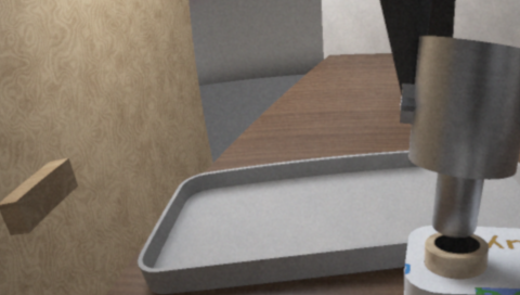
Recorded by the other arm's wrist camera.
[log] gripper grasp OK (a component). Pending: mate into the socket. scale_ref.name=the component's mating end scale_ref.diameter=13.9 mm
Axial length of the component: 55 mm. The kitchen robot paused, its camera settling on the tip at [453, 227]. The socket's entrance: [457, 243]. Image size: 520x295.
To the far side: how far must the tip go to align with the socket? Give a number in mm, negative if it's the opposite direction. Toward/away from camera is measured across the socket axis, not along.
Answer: -3.8

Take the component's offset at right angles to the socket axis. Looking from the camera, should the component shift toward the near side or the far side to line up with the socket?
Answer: Near side

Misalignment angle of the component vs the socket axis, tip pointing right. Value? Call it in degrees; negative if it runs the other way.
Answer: -4

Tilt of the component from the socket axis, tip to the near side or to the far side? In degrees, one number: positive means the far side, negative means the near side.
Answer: 1

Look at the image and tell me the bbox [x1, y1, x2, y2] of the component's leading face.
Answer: [432, 219, 474, 237]

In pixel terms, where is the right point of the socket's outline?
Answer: [480, 245]

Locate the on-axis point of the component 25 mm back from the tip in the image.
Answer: [464, 149]

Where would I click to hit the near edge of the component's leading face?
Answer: [452, 237]

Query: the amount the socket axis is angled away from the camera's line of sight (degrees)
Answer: 64

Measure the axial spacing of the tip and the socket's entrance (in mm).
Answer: 3.3

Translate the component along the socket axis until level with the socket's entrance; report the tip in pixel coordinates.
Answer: [452, 237]
